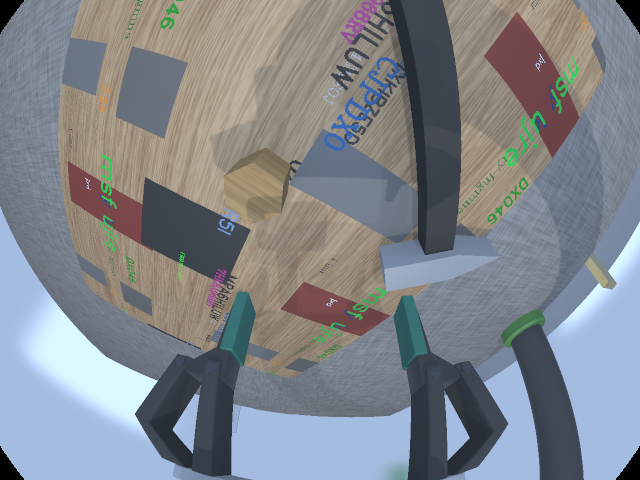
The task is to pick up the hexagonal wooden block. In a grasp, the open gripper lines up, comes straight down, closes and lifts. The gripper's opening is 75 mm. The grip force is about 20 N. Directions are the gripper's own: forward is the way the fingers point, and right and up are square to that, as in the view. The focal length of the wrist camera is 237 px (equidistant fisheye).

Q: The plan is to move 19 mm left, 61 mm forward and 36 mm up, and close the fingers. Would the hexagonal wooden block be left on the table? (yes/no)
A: yes
